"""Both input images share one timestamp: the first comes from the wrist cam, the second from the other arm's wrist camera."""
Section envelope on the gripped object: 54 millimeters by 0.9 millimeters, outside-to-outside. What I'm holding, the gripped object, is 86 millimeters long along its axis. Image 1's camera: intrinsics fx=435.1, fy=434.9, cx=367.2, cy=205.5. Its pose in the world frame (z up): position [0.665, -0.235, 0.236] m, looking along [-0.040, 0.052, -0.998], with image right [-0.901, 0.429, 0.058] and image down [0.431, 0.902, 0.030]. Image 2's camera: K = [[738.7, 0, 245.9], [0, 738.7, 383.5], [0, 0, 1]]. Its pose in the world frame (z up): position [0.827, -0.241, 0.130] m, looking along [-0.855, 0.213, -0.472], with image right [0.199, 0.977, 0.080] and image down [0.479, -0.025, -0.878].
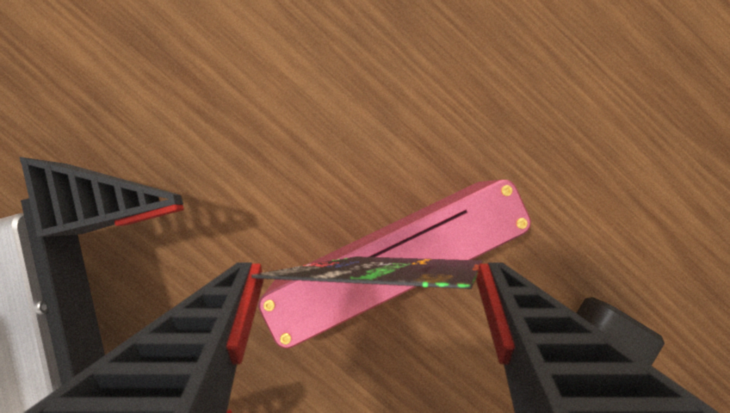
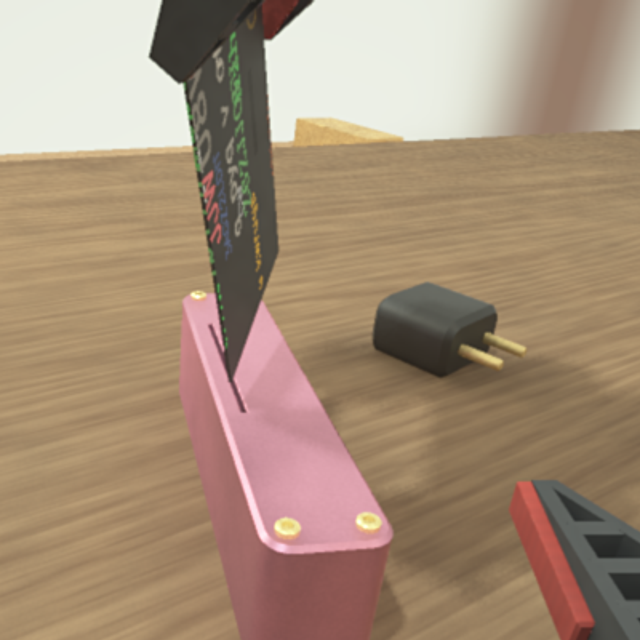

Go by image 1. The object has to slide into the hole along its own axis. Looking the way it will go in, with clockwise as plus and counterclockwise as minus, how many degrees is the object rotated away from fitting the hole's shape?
+25.7°

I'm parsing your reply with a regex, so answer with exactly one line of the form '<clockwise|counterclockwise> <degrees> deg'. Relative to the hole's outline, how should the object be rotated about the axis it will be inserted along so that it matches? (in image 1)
counterclockwise 25.7 deg

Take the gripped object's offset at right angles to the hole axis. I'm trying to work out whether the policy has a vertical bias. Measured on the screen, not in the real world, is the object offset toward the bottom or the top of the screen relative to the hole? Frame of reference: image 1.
Bottom

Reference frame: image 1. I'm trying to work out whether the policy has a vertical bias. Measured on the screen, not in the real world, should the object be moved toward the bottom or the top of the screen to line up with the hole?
Top

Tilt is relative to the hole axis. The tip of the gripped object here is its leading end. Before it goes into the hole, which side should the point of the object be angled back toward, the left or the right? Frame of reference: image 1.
It should be angled back toward the left.

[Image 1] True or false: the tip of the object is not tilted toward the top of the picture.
True

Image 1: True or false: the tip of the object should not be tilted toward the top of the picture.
False
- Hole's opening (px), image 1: (414, 236)
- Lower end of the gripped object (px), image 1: (416, 259)
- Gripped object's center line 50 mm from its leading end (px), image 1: (388, 268)
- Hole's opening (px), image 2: (225, 362)
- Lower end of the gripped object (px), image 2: (256, 311)
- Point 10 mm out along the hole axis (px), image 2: (228, 330)
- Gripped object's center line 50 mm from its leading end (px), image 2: (238, 138)
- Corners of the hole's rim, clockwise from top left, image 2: (208, 324), (213, 324), (246, 410), (240, 410)
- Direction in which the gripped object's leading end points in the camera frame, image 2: [0.09, 0.69, 0.72]
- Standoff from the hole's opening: 17.9 mm
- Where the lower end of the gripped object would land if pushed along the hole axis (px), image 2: (250, 370)
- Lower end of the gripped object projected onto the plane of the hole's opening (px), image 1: (409, 253)
